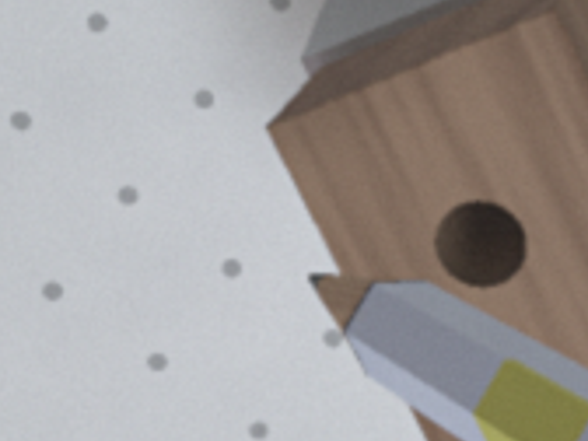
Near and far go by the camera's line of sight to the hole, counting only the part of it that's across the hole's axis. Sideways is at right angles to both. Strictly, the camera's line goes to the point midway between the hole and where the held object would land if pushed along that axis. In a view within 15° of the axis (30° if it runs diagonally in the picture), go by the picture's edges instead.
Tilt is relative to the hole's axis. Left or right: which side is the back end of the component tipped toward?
Right
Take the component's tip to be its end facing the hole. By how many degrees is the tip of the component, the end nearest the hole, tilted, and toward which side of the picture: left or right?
25° to the left
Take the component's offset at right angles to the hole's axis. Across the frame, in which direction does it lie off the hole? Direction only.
left
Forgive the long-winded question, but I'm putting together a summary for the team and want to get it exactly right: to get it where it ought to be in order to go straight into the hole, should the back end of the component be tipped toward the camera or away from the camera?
Away
